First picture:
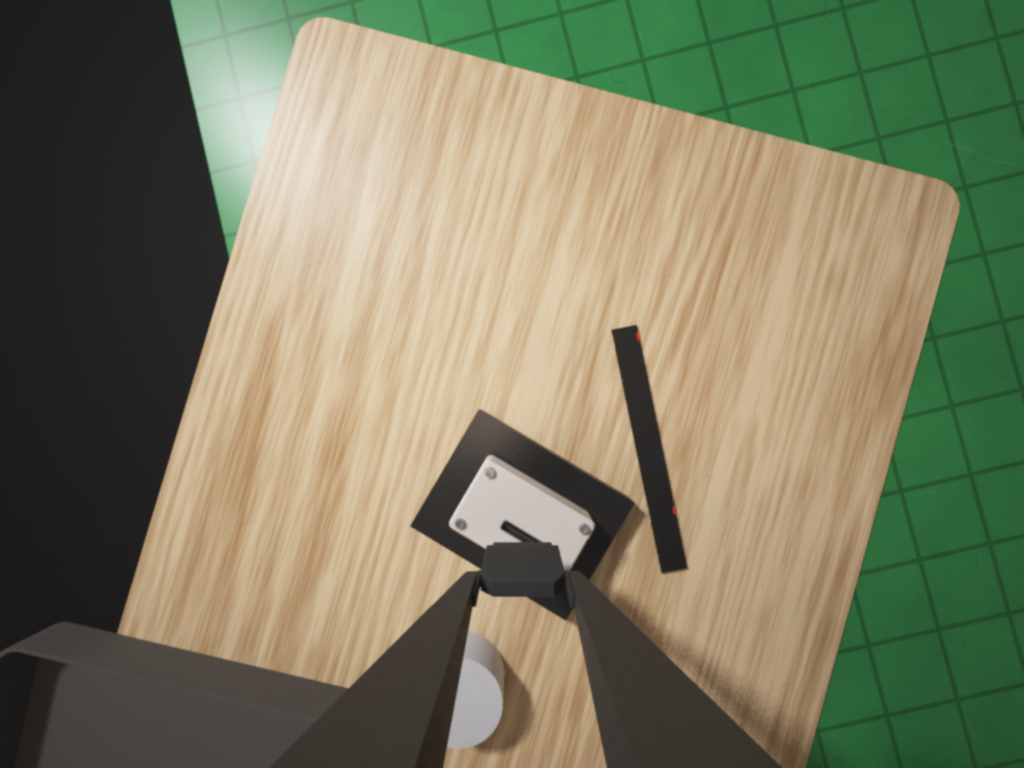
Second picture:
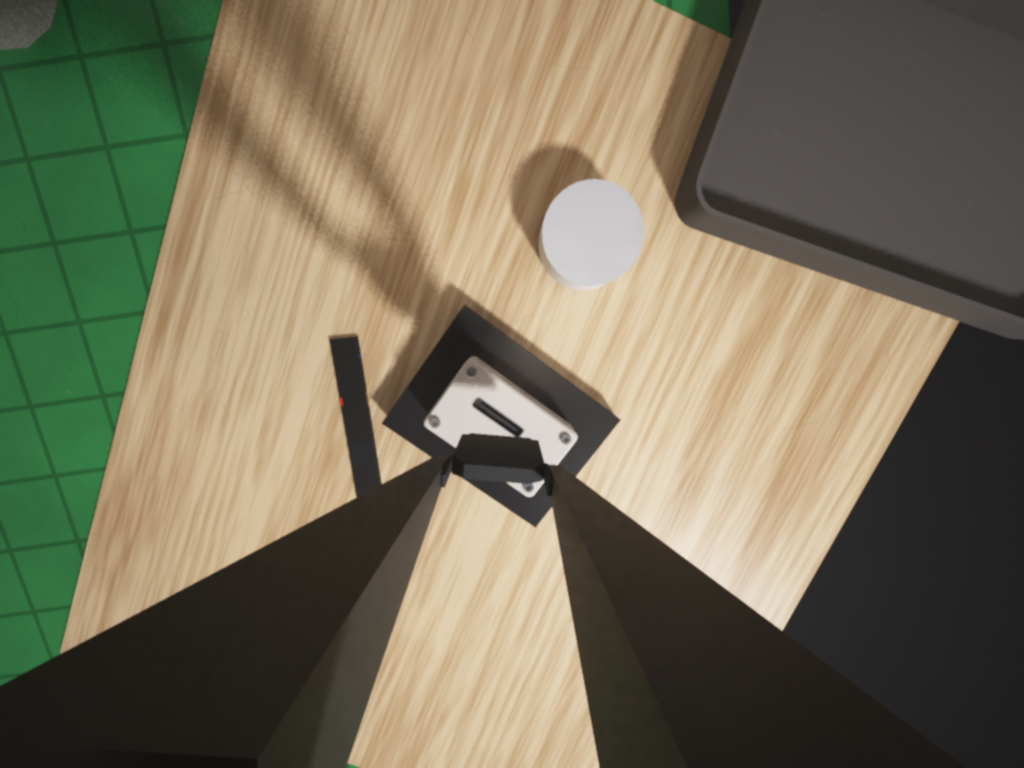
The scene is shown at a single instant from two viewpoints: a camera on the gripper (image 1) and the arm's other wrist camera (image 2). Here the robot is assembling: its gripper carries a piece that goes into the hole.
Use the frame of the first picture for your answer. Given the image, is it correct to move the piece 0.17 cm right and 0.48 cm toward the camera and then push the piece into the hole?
No. That move goes the wrong way. Roll the piece 31 degrees clockwise, as seen from its rear end. Shift the piece 0.17 cm right and 0.48 cm away from the camera. Then slide it straight in.
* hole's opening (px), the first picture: (525, 537)
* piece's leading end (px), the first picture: (522, 546)
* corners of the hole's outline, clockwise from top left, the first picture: (504, 519), (551, 547), (546, 556), (499, 528)
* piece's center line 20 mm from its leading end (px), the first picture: (522, 565)
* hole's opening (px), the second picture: (498, 417)
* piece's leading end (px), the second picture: (499, 440)
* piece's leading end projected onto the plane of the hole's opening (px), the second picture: (500, 426)
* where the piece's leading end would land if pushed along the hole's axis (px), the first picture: (522, 529)
